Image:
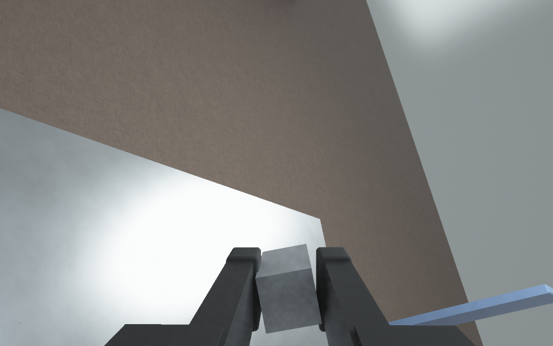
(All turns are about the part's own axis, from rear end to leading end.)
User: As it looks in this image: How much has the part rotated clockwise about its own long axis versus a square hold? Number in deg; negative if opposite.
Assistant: -10
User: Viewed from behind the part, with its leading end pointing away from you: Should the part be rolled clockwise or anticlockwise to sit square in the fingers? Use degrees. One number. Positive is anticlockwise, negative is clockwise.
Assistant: -10
